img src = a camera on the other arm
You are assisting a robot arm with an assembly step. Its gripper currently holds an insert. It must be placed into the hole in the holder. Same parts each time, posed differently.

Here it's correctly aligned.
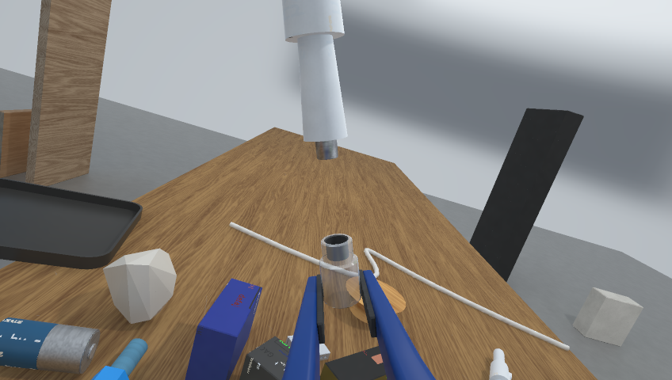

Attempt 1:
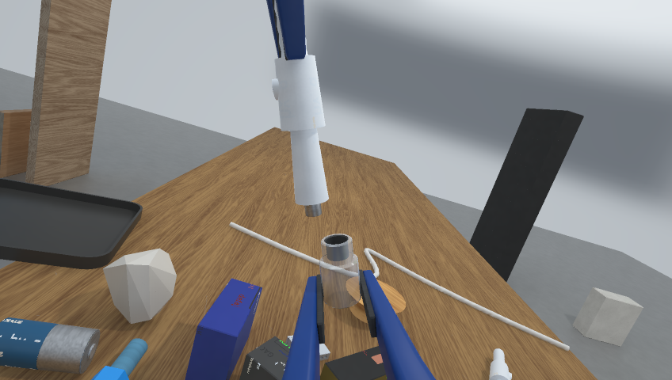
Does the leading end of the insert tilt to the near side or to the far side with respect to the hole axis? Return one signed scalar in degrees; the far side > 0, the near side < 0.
0

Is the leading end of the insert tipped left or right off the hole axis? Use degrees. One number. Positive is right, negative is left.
0

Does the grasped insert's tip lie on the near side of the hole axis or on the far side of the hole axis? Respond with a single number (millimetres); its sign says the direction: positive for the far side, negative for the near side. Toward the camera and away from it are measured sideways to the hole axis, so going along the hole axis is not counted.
30.5

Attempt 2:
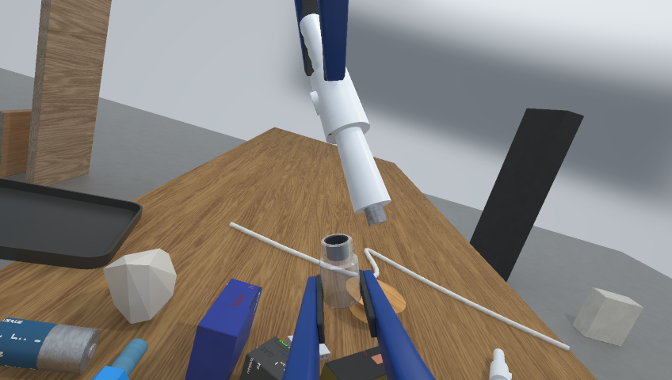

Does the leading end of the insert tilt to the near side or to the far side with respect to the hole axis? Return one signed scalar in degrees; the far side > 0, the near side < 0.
-28

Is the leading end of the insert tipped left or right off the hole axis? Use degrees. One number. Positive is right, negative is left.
13

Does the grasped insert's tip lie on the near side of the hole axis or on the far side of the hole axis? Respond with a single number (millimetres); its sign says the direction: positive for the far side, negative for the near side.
7.0

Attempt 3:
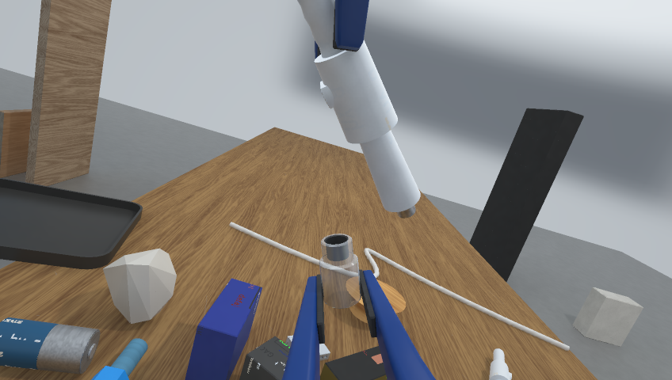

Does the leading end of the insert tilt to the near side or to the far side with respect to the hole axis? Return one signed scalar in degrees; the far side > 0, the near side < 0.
18

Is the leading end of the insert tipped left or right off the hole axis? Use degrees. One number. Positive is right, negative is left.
18

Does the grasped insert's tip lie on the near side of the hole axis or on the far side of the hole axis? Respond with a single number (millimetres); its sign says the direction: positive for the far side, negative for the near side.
13.7

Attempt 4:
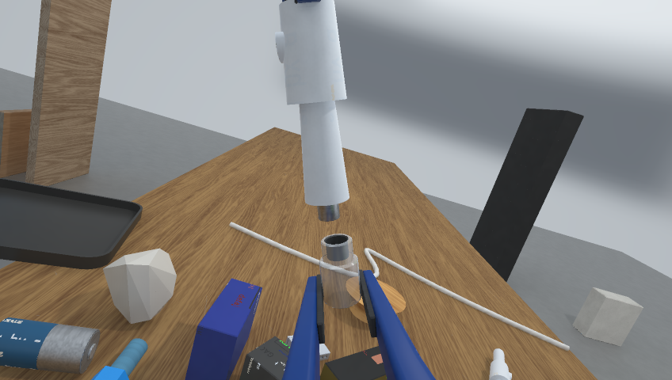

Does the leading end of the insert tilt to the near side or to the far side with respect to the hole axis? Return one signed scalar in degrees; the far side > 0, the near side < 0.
0

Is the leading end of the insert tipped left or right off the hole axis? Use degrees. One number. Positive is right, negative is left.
0

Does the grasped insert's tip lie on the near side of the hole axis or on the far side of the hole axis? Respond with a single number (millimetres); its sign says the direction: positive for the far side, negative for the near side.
-6.2
